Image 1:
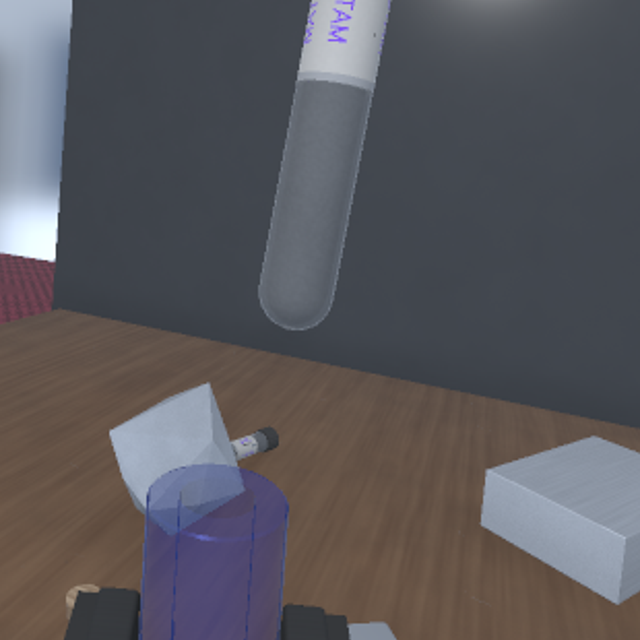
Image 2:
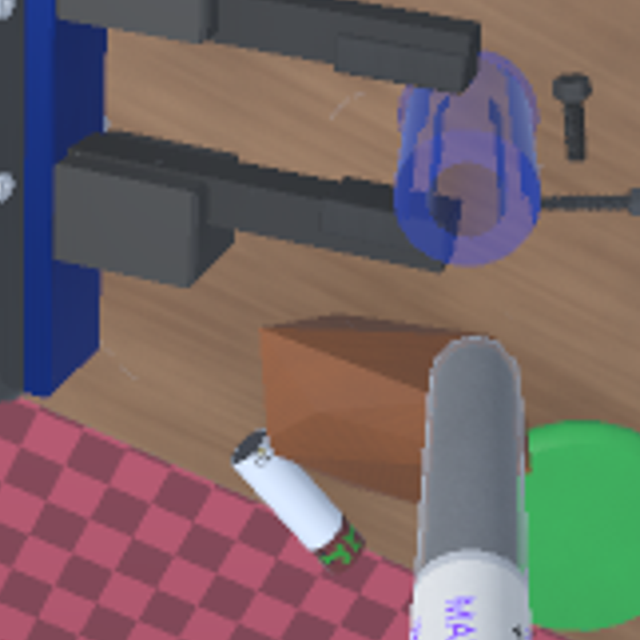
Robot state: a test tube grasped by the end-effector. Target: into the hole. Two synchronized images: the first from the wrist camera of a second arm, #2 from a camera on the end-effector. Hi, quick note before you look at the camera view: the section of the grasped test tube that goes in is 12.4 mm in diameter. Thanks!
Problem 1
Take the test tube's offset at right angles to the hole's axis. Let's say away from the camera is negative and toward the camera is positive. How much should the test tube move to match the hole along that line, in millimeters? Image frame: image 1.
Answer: +2.9 mm
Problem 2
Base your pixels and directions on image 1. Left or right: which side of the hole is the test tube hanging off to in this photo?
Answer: right
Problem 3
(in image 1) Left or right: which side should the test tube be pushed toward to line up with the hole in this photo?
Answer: left
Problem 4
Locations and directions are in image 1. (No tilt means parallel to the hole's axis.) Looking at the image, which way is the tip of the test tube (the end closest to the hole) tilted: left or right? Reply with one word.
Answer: left
